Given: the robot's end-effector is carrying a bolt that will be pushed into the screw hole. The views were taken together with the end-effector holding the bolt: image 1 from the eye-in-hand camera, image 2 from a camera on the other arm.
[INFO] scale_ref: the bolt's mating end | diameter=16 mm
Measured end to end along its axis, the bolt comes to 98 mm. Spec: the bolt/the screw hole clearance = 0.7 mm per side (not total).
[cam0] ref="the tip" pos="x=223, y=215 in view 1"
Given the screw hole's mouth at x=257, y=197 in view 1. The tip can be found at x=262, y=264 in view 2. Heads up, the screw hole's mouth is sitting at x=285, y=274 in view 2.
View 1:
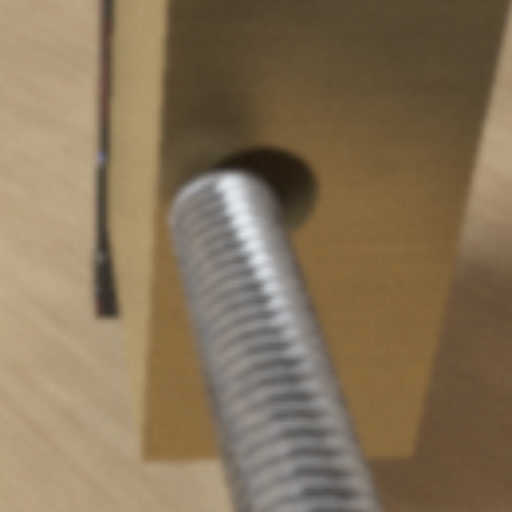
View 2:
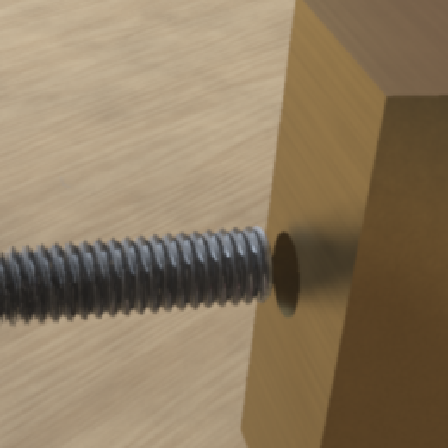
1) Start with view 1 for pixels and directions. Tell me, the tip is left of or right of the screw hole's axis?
left
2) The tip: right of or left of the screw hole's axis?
left
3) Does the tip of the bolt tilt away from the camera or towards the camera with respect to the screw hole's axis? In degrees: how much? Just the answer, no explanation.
towards, 1°
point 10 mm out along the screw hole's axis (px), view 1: x=270, y=239
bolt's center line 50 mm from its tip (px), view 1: x=299, y=485
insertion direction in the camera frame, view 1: [-0.01, -0.57, 0.82]
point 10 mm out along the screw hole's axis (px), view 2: x=237, y=278
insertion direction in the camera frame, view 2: [0.96, -0.08, 0.28]
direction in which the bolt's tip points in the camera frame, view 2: [0.95, -0.11, 0.28]
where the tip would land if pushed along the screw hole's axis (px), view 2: x=277, y=263
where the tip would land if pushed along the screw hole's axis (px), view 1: x=220, y=202
